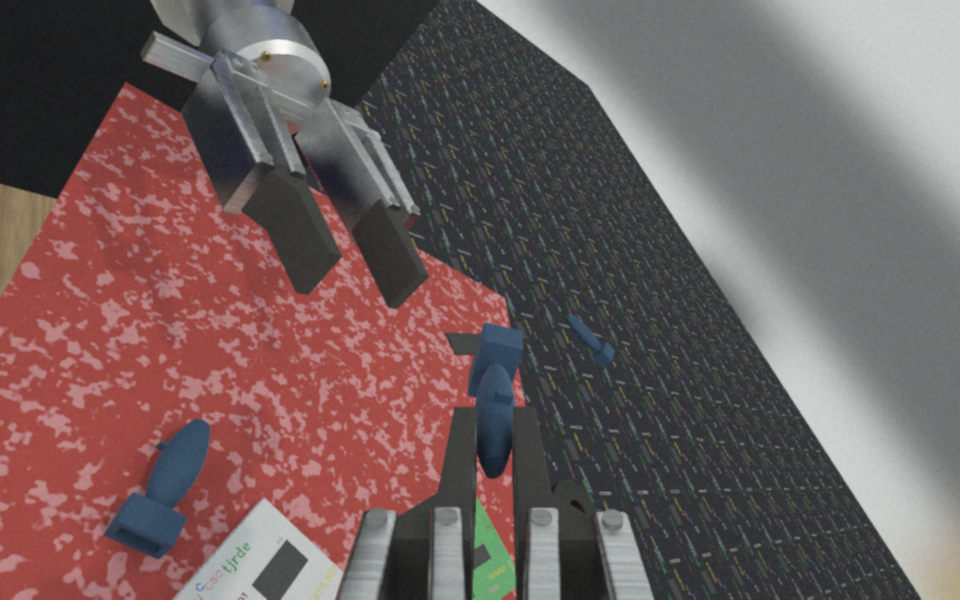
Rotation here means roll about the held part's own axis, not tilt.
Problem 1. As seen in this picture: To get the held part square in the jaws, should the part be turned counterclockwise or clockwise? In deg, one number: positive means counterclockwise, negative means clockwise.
+15.0
